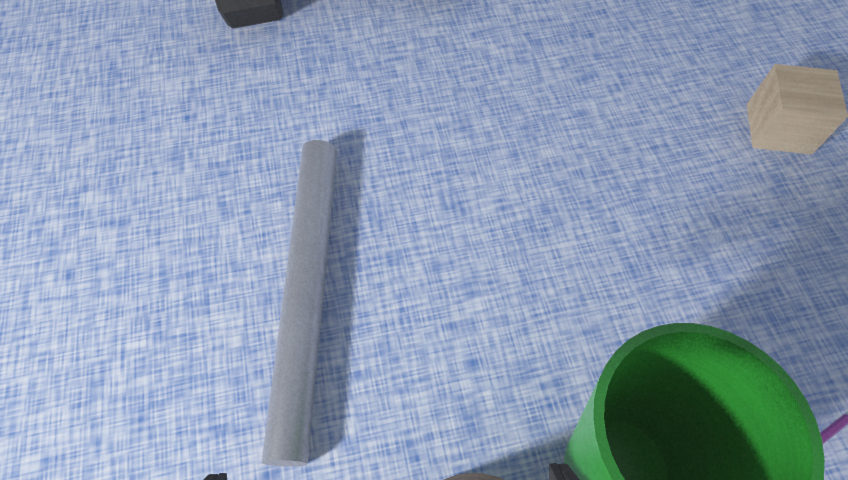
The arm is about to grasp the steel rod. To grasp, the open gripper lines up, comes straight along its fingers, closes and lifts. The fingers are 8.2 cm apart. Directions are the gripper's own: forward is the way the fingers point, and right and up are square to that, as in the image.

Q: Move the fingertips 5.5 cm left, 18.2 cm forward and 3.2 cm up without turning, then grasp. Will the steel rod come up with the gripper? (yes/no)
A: yes

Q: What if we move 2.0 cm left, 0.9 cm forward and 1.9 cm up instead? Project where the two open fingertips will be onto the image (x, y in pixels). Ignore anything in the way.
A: [158, 399] and [465, 390]

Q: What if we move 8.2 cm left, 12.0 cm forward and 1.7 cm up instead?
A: [131, 313] and [311, 307]

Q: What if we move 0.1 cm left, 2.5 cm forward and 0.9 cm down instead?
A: [255, 466] and [529, 458]

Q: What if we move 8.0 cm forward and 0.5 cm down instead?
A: [294, 385] and [504, 379]

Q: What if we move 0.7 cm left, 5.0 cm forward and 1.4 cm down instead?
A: [257, 443] and [497, 436]

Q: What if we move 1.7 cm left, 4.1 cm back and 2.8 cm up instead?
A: [49, 454] and [502, 440]
